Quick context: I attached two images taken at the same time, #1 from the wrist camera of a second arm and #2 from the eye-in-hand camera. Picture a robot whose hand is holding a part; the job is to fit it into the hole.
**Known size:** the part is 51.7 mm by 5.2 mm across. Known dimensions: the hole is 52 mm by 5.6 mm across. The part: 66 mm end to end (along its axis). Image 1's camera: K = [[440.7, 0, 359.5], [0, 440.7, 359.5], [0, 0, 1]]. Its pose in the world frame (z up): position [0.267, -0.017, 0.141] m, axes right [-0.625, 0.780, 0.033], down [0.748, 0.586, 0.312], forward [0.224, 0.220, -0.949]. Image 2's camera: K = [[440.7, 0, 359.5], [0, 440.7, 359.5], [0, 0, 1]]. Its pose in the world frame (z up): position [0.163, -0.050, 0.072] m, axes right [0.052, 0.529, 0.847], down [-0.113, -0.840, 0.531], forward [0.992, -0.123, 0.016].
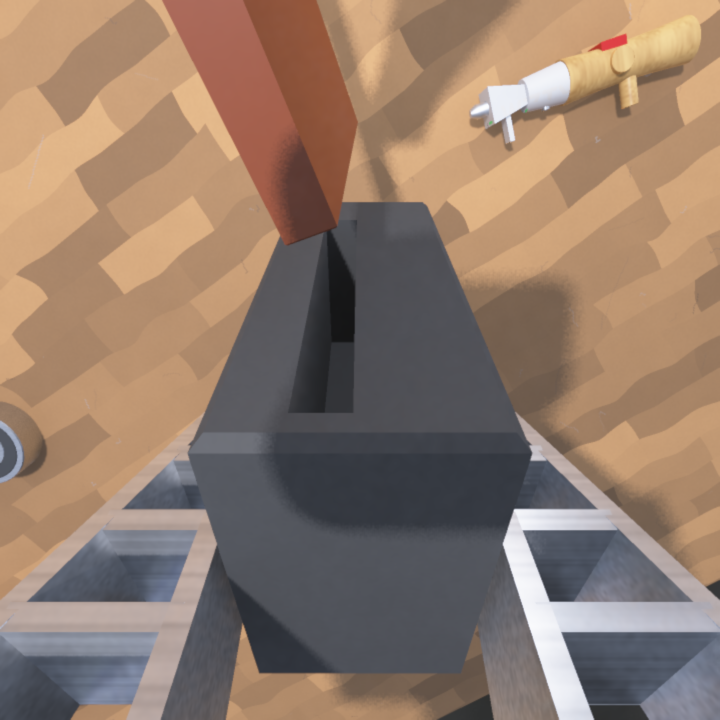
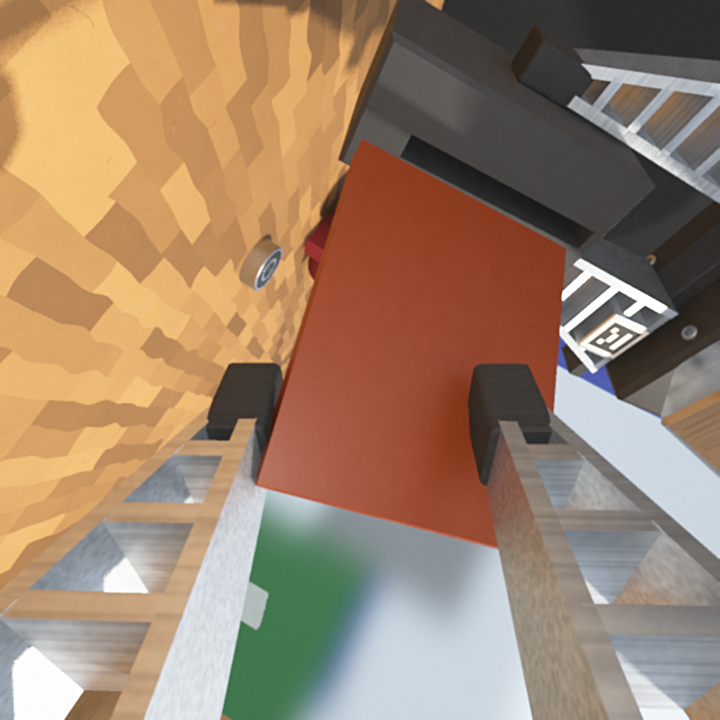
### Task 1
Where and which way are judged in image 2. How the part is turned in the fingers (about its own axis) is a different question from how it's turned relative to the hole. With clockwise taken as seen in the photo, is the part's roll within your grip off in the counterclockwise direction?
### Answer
No
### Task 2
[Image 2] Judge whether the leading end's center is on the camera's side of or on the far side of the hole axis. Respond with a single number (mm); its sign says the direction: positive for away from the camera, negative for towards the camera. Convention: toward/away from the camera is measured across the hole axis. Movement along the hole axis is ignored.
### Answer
-7.2
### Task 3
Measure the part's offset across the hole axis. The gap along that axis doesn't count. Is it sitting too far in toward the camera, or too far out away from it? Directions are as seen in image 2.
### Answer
Too far in toward the camera
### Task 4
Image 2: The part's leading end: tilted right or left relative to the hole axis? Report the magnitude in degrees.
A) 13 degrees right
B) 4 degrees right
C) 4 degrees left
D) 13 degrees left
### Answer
A
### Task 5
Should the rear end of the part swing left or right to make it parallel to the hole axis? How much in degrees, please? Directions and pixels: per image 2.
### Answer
Right, 13 degrees
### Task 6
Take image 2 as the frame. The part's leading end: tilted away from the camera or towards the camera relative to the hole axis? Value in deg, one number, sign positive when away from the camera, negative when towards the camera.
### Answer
-16
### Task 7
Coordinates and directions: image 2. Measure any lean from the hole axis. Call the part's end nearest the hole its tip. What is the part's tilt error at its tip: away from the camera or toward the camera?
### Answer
The tip is off by 16° toward the camera.
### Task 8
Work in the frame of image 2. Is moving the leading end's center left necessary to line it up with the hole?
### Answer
No
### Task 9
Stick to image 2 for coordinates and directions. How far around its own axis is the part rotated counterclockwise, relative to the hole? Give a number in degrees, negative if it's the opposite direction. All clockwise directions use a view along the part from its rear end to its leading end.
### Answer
-2
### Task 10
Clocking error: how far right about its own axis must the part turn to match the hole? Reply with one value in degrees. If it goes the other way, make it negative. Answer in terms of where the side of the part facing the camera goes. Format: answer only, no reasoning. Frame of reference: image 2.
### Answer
-2
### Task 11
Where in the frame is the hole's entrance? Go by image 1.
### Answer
(334, 281)
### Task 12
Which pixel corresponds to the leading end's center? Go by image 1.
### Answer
(334, 164)
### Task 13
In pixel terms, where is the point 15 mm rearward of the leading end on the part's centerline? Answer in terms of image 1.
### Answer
(284, 38)
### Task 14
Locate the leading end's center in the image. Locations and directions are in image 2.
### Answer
(465, 204)
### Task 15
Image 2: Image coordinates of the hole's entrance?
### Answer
(501, 196)
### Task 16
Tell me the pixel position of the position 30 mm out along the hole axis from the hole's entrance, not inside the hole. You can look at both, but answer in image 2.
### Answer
(516, 273)
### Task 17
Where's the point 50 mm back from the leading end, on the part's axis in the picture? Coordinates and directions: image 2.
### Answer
(425, 427)
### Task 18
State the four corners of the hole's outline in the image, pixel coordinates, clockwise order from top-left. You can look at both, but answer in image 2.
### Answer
(411, 134), (594, 232), (577, 249), (399, 156)
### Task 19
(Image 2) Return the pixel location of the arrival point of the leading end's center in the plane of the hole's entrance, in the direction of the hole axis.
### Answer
(462, 176)
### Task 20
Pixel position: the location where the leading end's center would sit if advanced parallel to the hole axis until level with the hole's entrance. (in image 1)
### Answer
(336, 251)
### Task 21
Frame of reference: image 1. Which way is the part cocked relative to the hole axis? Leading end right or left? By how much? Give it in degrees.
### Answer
Right, 21 degrees
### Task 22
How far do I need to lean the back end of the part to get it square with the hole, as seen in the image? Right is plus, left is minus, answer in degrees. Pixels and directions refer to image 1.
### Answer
21°
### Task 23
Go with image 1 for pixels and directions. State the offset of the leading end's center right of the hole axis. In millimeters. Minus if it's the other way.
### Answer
0.4
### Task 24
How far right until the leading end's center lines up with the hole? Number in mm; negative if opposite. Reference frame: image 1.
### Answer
-0.4
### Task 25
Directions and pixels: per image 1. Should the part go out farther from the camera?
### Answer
No
